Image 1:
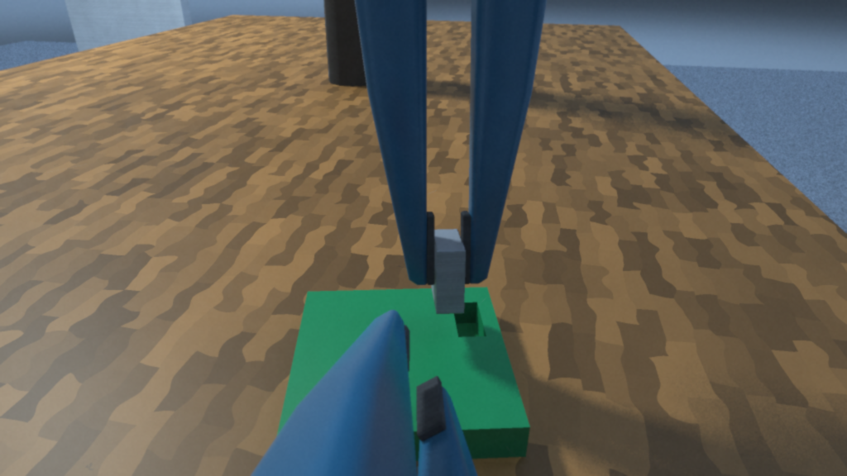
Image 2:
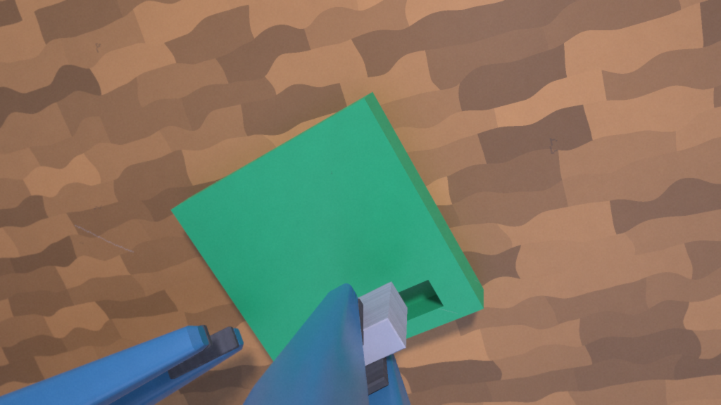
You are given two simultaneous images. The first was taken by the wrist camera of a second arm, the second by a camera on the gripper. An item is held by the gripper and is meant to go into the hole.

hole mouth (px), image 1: (468, 318)
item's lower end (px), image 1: (446, 300)
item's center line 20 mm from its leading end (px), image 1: (447, 244)
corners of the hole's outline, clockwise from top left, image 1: (451, 302), (477, 302), (486, 336), (458, 337)
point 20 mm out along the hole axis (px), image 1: (471, 270)
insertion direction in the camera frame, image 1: [0.00, 0.88, 0.47]
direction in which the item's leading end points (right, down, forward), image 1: [0.01, 0.94, 0.35]
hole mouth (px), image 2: (405, 305)
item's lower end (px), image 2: (368, 309)
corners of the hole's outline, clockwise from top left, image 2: (369, 304), (428, 279), (443, 306), (384, 329)
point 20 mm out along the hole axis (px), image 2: (395, 343)
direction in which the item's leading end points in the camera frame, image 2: [0.09, -0.28, 0.96]
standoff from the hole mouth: 11.8 mm
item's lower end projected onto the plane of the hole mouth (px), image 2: (376, 288)
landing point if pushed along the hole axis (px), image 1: (445, 328)
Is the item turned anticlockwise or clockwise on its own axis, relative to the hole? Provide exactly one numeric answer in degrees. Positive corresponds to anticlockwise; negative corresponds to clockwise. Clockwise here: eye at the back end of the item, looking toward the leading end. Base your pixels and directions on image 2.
0
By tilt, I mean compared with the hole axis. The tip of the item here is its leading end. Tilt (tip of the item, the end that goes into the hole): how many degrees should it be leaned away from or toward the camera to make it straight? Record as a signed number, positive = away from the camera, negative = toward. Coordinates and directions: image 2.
-6°
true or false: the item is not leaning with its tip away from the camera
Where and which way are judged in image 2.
false
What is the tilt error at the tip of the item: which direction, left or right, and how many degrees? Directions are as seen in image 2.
Left, 5°
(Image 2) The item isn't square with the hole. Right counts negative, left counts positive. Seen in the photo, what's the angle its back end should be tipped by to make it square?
5°
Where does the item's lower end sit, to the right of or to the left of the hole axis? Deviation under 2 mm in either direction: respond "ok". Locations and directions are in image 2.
left
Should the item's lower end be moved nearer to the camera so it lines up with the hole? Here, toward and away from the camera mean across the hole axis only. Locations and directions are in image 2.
no
